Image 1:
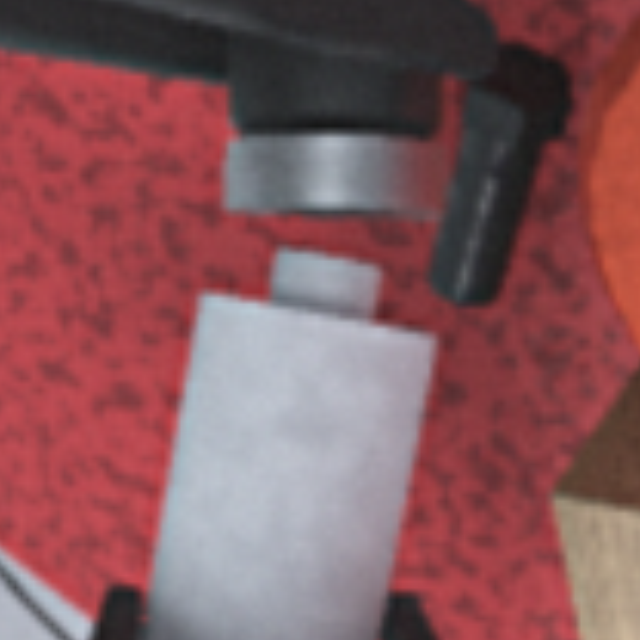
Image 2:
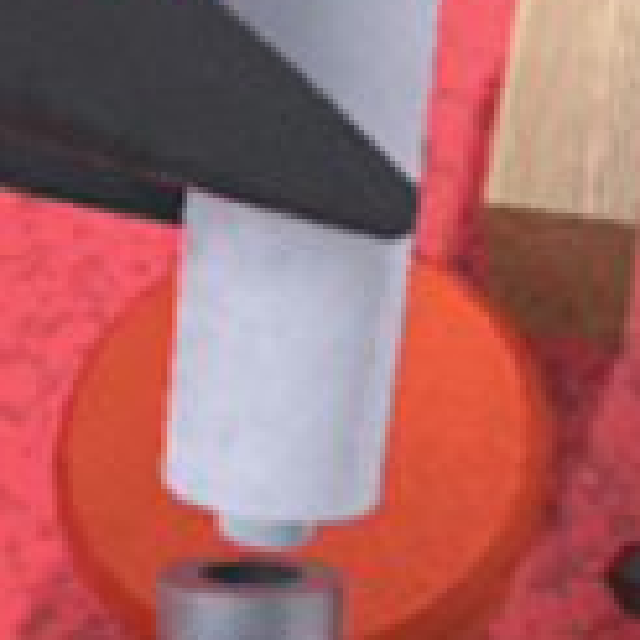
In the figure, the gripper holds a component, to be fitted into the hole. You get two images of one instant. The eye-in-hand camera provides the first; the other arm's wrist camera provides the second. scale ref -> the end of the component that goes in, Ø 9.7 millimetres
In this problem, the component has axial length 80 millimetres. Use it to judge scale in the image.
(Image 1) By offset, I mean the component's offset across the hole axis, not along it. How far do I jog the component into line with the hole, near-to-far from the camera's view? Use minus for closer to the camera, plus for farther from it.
-1 mm

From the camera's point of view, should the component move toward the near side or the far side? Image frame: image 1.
Toward the near side.

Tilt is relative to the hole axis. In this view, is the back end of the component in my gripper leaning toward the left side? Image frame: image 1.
Yes

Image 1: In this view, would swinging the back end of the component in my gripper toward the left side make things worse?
Yes

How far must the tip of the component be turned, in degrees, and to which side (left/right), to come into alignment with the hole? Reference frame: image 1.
9 degrees, left
